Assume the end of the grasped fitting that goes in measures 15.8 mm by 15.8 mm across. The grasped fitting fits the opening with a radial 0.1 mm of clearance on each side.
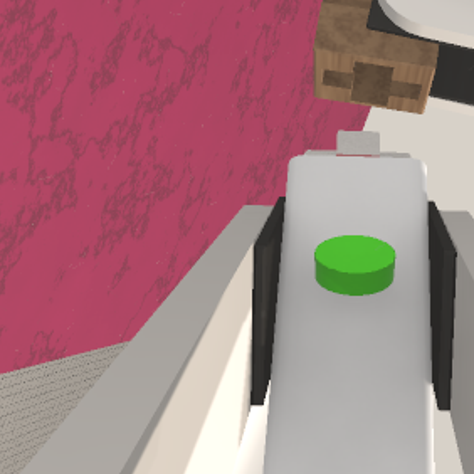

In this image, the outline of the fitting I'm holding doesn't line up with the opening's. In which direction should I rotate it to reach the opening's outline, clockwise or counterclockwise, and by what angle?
Clockwise, 3°.

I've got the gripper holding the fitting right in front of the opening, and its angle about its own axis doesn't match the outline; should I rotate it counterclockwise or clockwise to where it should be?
Rotate it 3° clockwise.

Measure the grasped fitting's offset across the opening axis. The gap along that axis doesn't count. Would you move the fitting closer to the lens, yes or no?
No

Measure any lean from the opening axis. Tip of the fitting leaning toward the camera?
No

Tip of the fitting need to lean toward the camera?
Yes

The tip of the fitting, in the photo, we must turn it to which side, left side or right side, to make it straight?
right

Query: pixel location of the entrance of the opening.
(371, 84)

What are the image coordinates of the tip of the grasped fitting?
(357, 163)

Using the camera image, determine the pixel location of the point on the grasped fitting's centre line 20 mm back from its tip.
(354, 275)

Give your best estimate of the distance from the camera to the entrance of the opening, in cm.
16.7 cm

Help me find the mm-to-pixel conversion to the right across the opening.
6.2

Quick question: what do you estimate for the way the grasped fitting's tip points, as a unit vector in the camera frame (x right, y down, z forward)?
[0.01, -0.78, 0.63]

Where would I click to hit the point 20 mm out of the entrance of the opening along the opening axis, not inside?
(351, 202)

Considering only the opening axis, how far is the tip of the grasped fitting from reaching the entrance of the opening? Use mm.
15.7 mm

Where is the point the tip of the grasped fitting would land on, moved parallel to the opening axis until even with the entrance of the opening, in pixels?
(373, 69)

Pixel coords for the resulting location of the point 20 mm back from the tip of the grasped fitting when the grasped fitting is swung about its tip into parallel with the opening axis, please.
(336, 292)
